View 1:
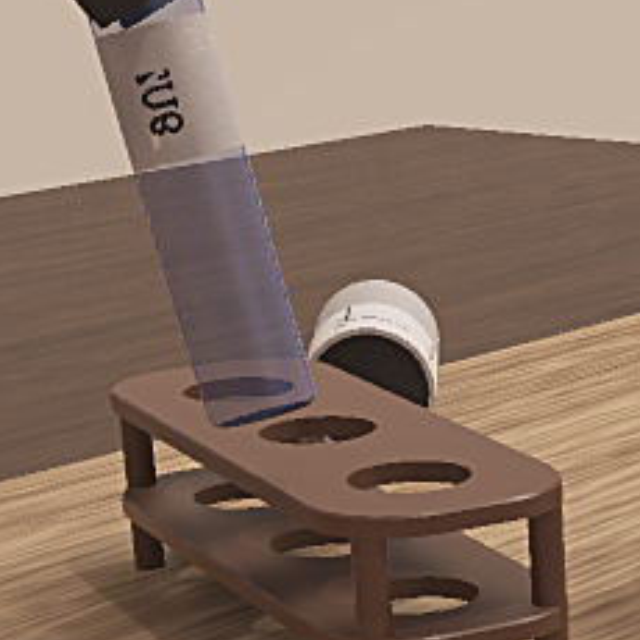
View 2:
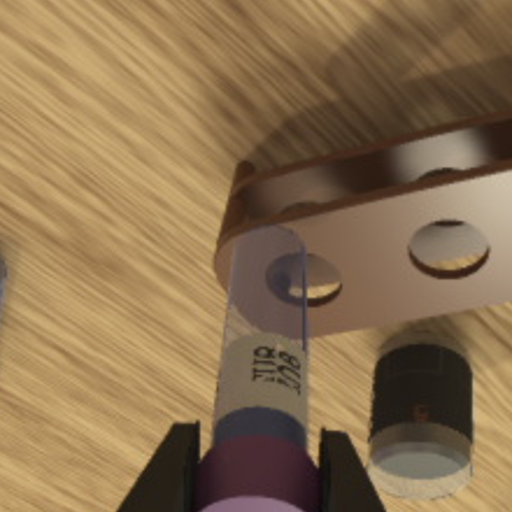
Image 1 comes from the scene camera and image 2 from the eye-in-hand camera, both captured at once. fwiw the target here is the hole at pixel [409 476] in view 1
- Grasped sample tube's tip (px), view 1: [264, 414]
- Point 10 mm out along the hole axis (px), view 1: [404, 407]
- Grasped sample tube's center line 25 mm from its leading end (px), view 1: [212, 236]
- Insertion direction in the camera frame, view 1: [0.02, 0.94, 0.34]
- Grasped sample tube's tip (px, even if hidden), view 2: [269, 253]
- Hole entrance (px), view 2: [303, 281]
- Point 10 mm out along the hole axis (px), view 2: [298, 313]
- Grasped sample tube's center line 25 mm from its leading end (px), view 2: [265, 329]
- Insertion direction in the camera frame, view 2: [0.16, -0.77, 0.62]
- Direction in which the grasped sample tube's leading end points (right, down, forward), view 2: [0.06, -0.63, 0.77]
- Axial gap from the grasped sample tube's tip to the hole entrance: 11.5 mm
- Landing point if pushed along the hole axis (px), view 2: [276, 216]
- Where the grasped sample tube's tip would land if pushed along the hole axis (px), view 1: [271, 494]

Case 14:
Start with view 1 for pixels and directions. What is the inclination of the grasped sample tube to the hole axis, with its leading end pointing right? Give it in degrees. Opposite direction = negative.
+11

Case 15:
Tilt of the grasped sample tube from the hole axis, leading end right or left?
Right

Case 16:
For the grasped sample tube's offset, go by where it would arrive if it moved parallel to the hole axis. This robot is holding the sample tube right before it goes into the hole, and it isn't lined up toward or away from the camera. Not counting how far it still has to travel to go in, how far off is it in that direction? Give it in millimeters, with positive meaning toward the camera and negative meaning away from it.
+5.2 mm

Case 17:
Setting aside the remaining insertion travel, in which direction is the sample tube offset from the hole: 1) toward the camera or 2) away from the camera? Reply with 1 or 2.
1

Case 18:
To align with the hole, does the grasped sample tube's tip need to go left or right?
Right

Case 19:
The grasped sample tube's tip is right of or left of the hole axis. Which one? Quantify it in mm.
19.2 mm left

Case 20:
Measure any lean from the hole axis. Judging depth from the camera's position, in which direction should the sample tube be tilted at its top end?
Toward the camera's position

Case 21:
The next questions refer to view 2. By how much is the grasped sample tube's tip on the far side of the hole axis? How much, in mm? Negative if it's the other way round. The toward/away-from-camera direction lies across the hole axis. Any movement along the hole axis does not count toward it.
-18.2
